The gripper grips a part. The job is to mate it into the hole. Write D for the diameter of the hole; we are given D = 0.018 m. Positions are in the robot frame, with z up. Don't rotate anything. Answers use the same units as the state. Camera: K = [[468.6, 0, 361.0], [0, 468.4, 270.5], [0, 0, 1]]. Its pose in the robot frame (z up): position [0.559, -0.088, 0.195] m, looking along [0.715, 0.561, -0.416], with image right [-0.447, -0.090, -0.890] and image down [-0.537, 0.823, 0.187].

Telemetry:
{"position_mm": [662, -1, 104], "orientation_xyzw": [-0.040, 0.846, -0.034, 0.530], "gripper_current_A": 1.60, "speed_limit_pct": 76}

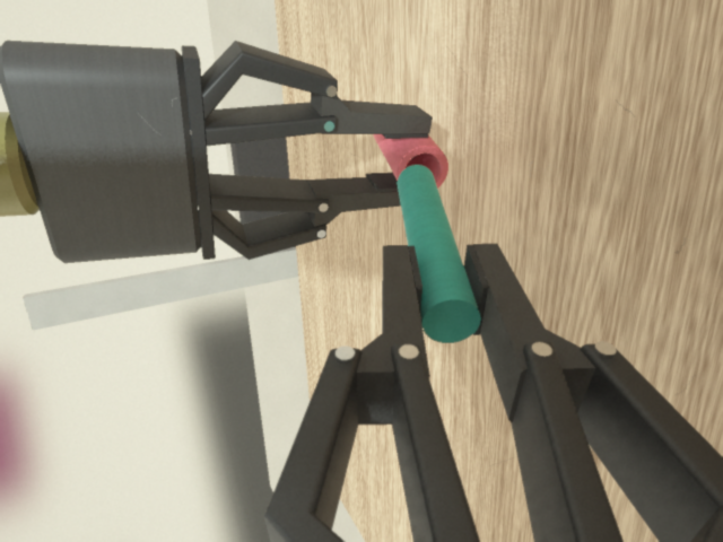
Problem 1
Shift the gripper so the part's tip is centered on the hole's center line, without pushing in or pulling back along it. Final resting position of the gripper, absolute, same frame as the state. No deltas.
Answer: [660, -2, 98]
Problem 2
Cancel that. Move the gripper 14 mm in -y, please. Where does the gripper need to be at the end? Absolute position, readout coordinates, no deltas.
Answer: [662, -15, 104]
